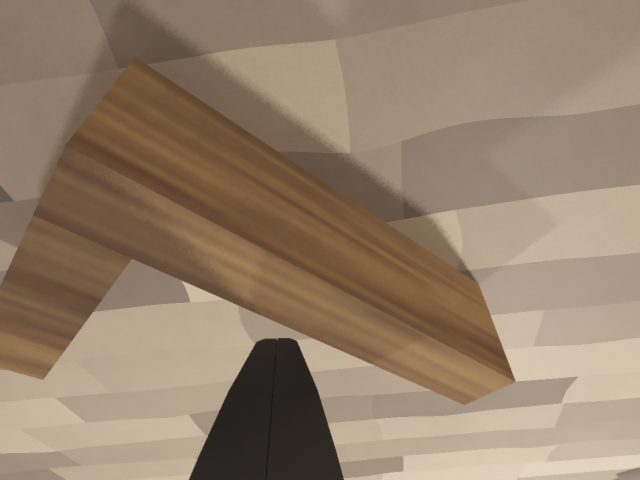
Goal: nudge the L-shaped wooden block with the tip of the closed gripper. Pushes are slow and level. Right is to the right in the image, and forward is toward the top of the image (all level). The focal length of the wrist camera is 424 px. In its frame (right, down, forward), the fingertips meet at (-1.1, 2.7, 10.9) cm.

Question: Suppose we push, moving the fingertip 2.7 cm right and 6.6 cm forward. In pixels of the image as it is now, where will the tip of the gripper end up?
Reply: (430, 95)

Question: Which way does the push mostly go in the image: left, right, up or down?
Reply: up

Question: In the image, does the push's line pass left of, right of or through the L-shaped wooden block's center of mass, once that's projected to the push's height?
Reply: Right of it

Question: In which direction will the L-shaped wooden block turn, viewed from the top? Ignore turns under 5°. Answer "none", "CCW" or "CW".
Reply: CCW
